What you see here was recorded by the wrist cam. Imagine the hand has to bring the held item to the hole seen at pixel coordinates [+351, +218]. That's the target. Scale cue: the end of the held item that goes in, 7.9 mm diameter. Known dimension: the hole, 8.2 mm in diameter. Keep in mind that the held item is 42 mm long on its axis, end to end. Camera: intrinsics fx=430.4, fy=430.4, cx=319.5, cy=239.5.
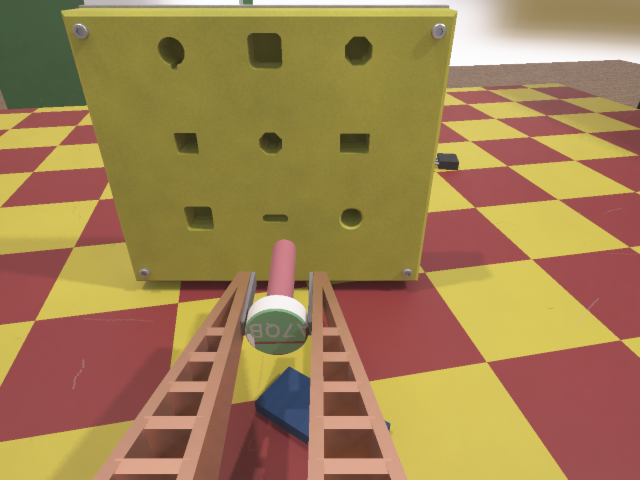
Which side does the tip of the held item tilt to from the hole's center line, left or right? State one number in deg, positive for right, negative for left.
-1.2
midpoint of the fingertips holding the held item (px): [282, 278]
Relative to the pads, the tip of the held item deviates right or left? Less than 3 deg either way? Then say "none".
none
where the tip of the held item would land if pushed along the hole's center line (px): [288, 218]
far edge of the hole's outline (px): [350, 227]
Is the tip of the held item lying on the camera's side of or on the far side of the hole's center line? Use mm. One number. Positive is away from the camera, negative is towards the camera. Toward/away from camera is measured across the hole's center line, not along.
-0.2
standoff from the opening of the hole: 21.3 mm
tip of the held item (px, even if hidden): [284, 248]
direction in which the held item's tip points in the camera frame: [-0.02, -0.52, 0.85]
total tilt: 1.2 deg
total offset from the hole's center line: 24.5 mm
